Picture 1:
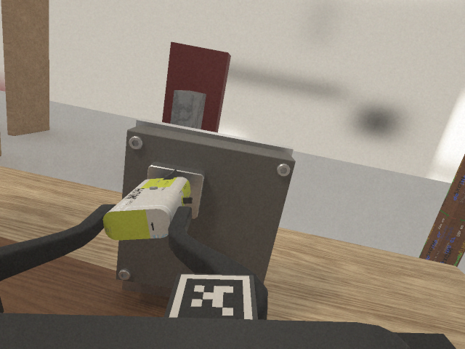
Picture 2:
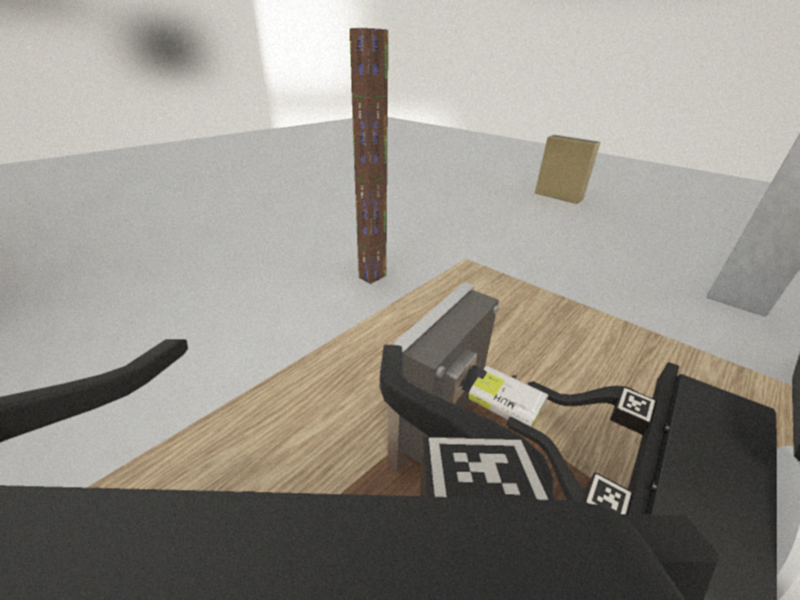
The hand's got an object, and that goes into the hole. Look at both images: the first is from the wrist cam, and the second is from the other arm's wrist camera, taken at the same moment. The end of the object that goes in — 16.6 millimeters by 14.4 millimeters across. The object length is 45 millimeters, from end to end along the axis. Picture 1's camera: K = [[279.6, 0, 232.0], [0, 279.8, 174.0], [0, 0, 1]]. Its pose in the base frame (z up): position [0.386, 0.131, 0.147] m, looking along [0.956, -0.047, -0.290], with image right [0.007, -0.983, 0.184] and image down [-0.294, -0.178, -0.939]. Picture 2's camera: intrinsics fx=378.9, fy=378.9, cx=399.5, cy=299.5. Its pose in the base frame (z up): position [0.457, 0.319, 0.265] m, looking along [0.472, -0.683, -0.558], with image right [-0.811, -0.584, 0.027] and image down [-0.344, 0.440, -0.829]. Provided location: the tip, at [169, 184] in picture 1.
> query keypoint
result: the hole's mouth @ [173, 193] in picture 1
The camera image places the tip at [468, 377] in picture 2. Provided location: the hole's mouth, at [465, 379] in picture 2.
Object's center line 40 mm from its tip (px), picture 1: [141, 219]
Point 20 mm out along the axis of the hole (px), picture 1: [163, 209]
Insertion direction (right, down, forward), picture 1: [0.01, -0.29, 0.96]
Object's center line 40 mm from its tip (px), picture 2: [531, 409]
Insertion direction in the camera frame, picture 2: [-0.81, -0.34, 0.47]
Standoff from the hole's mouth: 3 mm
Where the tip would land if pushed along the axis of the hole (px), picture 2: [464, 375]
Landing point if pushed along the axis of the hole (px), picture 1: [170, 182]
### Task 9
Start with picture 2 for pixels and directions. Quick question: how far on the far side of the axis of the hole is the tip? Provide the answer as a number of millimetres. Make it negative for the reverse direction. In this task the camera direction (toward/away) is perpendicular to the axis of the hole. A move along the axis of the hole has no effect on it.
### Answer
-5
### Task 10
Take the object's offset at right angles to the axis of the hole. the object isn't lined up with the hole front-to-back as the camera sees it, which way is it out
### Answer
forward, toward the camera
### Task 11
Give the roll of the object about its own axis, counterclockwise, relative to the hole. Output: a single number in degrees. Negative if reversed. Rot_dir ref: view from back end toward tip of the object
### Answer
+15
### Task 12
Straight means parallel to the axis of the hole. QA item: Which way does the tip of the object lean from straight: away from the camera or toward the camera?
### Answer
The tip leans 2° away from the camera.
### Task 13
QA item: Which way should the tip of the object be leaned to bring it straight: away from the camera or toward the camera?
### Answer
The tip should be leaned 2° toward the camera.
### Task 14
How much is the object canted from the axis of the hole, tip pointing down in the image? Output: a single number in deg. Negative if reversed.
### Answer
-1
